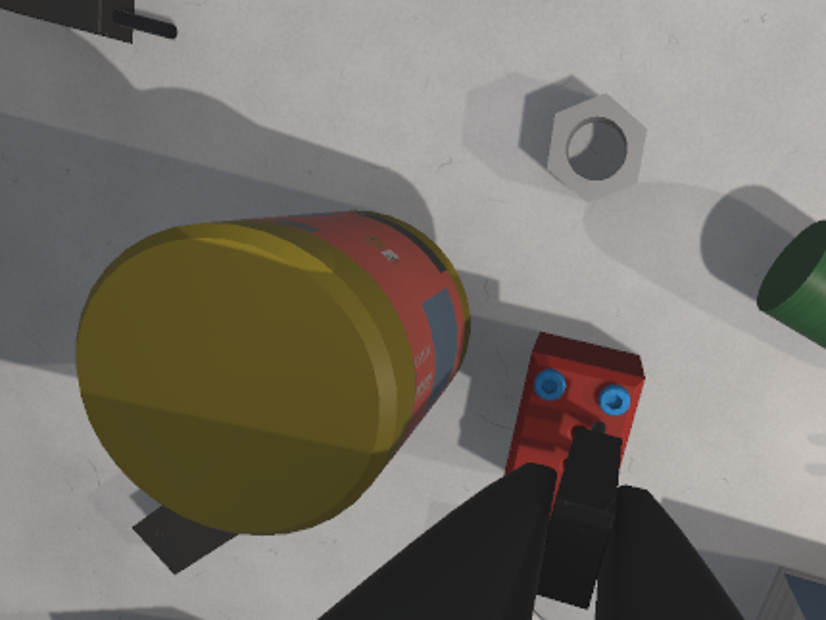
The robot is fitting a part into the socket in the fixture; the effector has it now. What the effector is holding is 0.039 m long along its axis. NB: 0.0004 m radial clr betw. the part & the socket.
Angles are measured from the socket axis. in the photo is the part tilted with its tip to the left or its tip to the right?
right
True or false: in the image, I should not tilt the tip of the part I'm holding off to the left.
False
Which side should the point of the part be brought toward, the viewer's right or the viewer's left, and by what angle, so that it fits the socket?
The viewer's left, 4°
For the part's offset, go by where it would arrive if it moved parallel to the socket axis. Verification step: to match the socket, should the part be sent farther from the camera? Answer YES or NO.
YES
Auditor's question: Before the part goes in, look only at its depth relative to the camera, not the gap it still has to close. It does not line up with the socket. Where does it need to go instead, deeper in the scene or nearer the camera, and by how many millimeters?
Deeper in the scene, 2.4 mm
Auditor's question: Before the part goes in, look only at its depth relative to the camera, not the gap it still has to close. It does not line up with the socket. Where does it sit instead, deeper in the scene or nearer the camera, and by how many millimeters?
Nearer the camera, 2.4 mm
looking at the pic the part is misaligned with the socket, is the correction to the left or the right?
to the left
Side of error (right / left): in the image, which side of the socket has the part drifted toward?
Right
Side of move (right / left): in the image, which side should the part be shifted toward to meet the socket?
Left
